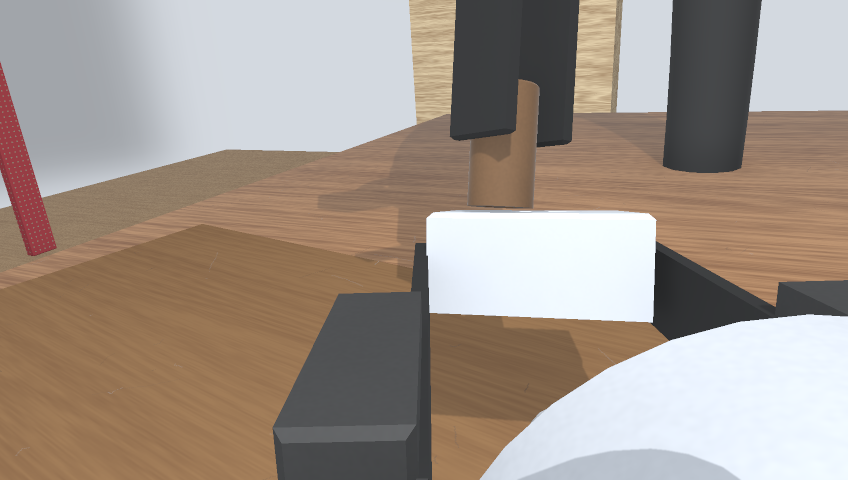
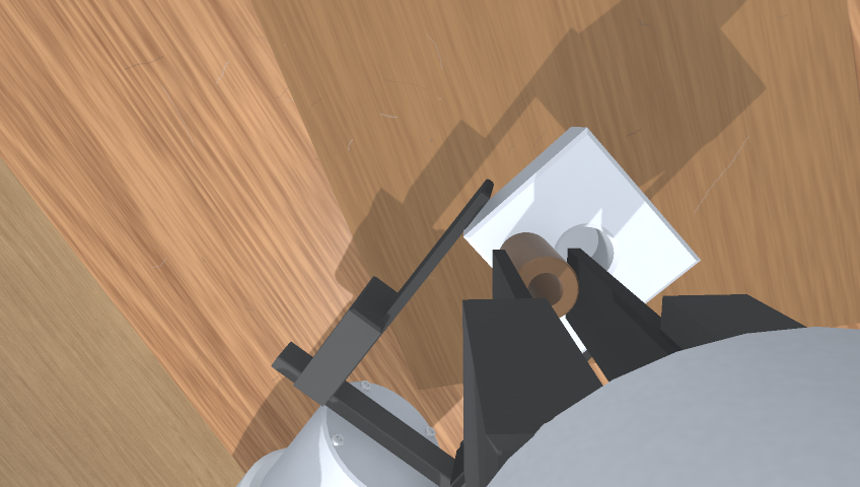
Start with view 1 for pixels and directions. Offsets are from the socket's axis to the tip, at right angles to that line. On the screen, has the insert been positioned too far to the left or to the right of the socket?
It has been positioned too far to the left.
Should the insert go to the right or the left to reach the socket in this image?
The right
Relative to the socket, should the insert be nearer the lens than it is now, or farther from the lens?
Farther
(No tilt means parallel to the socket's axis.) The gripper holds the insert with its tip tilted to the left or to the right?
The tip is tilted to the left.
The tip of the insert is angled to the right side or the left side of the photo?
It is angled to the left side.
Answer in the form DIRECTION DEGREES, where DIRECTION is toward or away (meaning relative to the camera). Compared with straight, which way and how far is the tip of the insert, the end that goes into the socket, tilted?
toward 2
